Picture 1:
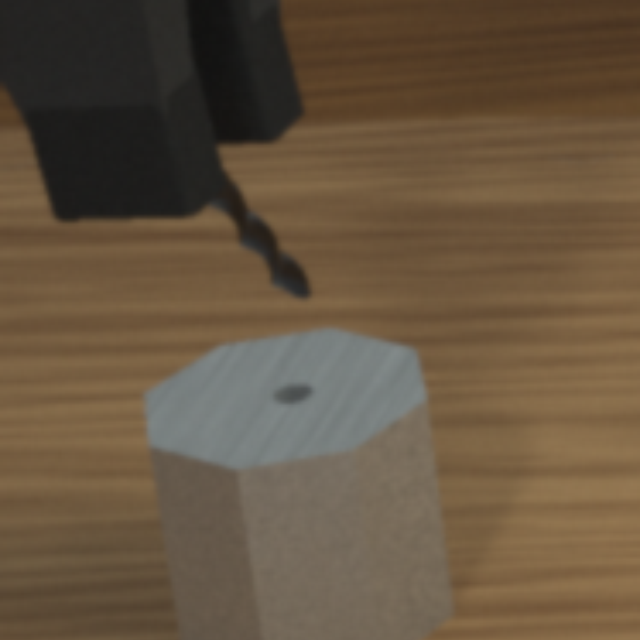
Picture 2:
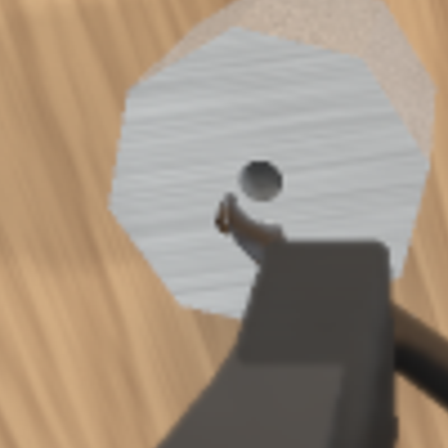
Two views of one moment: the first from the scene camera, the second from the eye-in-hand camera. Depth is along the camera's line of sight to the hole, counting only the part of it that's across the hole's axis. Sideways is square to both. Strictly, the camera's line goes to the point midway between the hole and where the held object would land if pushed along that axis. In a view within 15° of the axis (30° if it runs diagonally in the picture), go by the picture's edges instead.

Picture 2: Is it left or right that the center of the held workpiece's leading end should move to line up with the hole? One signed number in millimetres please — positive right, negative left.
1.9
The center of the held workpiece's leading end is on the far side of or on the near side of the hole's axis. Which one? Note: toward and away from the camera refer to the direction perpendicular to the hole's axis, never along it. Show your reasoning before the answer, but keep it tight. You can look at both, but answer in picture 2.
Picture 2: leading end at (226, 212), hole at (260, 181)
Picture 1: leading end at (297, 290), hole at (292, 393)
Let g be the gap along the axis, d the offset away from picture 2's camera, and s the offset to the right in picture 2
s ≈ -1.9 mm
In picture 2 it looks 4.6 mm out along the axis: 0.37 g + 0.93 d + 0.02 s = 4.6
In picture 1 it looks 14.4 mm out along the axis: 0.88 g + 0.41 d - 0.25 s = 14.4
Solving: g = 16.6 mm, d = -1.6 mm
So: near side
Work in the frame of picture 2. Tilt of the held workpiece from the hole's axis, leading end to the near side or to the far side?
far side
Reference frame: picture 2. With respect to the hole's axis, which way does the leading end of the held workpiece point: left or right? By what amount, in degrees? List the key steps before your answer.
Leading end at (226, 212)
30 mm back along its center line: (364, 313)
If it were straight, that would be at (157, 342)
The difference has a component of 173.8 px right
At about 11.69 px/mm, that's 173.8 / 11.69 = 14.9 mm
Its back end leans asin(14.9 / 30) = 30° that way, so its leading end points left
So: left, 30°
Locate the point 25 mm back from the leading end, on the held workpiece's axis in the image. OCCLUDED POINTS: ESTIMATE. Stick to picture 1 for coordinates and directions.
(230, 205)
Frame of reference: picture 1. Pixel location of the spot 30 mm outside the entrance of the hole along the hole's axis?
(266, 208)
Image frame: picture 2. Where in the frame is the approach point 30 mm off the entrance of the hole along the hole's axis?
(210, 285)
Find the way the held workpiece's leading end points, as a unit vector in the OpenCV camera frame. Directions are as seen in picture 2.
[-0.55, -0.27, 0.79]
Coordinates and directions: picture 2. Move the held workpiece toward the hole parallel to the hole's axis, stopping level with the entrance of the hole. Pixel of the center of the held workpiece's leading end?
(252, 162)
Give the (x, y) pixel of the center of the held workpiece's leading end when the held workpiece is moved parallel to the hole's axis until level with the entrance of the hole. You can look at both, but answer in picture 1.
(312, 392)
